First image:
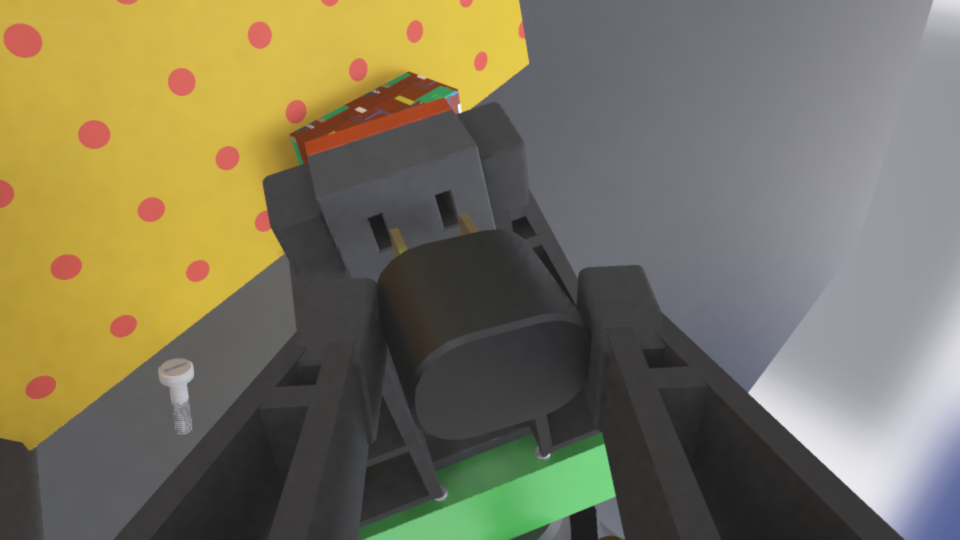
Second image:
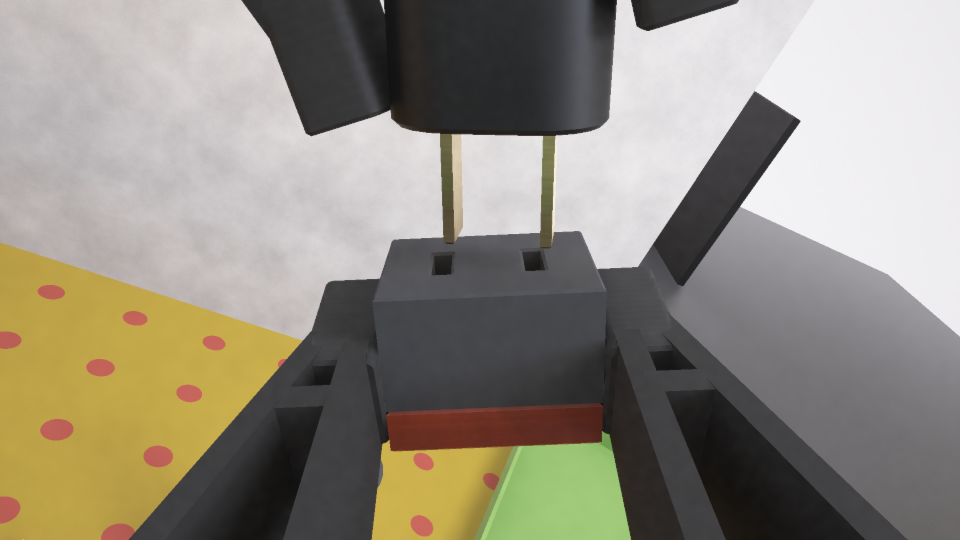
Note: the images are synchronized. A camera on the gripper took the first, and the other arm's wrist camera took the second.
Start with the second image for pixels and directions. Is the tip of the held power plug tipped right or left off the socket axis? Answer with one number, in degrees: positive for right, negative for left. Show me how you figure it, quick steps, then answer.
Tip at (499, 238)
20 mm back along its center line: (500, 86)
If it were straight, that would be at (494, 86)
The difference has a component of 5.9 px right
At about 8.14 px/mm, that's 5.9 / 8.14 = 0.7 mm
Its tail end leans asin(0.7 / 20) = 2° that way, so its tip points left
Answer: -2

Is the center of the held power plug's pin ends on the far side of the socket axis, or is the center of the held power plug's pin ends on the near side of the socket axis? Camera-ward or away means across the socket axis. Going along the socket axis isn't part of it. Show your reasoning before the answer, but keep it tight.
The second image: tip at (499, 238), socket at (487, 260)
The first image: tip at (429, 234), socket at (414, 222)
Let g be the gap along the axis, d the offset away from the second image's camera, and s the offset to the right in the second image
s ≈ 1.8 mm
In the second image it looks 2.9 mm out along the axis: 0.92 g + 0.38 d = 2.9
In the first image it looks 3.2 mm out along the axis: 0.55 g - 0.83 d + 0.07 s = 3.2
Solving: g = 3.7 mm, d = -1.3 mm
Answer: near side

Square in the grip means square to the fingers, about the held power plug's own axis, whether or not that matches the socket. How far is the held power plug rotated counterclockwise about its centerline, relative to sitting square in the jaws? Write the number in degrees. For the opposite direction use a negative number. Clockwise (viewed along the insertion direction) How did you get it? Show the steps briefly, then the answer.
Across its tip, its midline runs from (448, 236) to (552, 241)
Square in the fingers, that would run from (448, 236) to (552, 241)
So it's rolled about 0°
Answer: 0

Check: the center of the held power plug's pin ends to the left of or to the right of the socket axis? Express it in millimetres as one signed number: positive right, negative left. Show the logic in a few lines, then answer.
Tip at (499, 238), socket at (487, 260)
Gap along the axis ≈ 3.7 mm
Pushed straight in, it lands at (500, 264)
Its miss has a component of 13.1 px right
Scale that way ≈ 7.24 px/mm
Offset = 13.1 / 7.24 = 1.8 mm
Answer: 1.8

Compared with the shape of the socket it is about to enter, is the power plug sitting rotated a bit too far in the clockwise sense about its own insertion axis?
Yes

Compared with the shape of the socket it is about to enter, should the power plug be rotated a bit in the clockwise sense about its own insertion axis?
No
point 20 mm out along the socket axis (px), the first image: (441, 286)
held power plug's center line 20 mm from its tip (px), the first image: (464, 300)
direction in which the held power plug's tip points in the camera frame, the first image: [-0.33, -0.55, 0.77]
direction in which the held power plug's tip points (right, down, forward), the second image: [0.01, 0.92, 0.40]
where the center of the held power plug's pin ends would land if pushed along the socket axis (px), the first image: (425, 224)
